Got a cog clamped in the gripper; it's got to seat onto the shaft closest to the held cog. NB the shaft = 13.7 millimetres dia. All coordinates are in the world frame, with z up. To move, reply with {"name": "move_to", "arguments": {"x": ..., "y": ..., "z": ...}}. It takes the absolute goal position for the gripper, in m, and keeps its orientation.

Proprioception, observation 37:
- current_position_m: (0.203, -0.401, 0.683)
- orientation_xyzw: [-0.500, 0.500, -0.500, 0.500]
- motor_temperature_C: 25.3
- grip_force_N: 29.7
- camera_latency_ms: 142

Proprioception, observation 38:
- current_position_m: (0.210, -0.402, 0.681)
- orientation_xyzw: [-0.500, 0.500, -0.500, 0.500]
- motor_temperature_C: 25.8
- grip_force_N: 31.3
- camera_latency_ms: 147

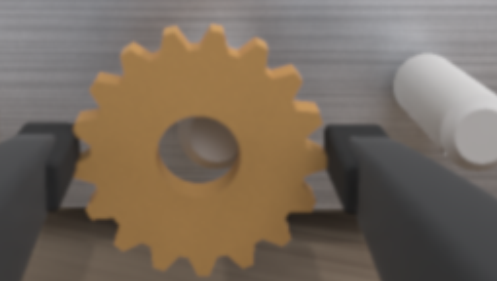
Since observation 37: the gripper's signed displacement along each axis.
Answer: (0.007, -0.001, -0.002)
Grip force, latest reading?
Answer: 31.3 N
